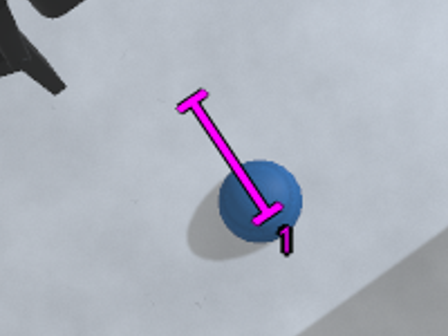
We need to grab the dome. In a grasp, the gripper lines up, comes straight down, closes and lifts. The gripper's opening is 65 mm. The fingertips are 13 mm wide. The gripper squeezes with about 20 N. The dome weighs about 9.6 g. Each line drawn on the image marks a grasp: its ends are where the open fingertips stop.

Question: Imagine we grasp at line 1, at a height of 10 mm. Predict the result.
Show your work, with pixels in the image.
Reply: Open fingertips: [192, 101] and [267, 213]
Way in: a finger hits the dome at [267, 210].
Answer: A finger hits the dome on the way in.
